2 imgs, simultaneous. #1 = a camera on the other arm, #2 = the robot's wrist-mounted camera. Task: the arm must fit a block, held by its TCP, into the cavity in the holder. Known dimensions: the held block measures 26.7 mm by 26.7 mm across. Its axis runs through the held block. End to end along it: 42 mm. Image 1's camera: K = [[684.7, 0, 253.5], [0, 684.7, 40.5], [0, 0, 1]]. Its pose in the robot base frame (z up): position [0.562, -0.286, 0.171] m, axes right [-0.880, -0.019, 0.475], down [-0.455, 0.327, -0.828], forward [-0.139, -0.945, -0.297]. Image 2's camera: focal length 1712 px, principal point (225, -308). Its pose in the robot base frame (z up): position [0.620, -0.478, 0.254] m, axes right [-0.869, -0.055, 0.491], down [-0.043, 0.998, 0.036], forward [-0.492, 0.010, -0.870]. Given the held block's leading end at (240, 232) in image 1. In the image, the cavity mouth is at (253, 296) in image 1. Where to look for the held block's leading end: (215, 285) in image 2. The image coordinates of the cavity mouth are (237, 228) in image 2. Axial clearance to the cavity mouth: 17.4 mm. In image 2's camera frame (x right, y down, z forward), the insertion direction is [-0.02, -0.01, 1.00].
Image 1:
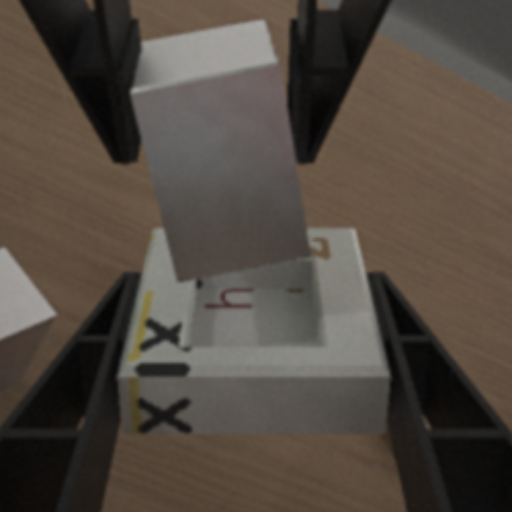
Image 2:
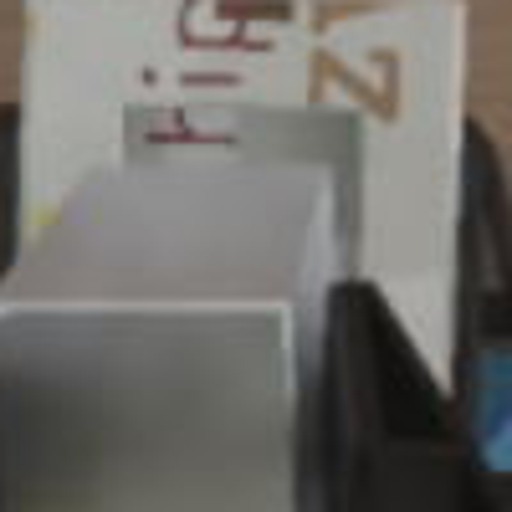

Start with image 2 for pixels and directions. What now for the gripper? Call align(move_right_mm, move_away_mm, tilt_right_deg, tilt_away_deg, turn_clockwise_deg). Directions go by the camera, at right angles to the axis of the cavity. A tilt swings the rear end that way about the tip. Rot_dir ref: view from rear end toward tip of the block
align(2.9, -0.4, 9, 0, 5)
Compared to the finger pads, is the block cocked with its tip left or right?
Right
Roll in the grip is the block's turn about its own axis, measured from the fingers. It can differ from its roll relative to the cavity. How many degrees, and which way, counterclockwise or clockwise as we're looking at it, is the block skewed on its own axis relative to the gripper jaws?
5 degrees counterclockwise
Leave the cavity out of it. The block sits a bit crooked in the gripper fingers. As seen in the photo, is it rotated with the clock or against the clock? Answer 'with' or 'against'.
against
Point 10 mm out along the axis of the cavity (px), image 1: (253, 259)
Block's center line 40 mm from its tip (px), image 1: (205, 60)
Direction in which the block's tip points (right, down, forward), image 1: [0.16, 0.93, 0.33]
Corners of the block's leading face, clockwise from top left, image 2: (95, 169), (326, 167), (338, 402), (107, 400)
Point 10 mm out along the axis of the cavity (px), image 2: (239, 256)
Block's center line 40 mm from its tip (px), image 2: (146, 449)
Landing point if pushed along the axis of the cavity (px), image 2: (213, 233)
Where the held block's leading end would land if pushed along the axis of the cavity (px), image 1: (240, 299)
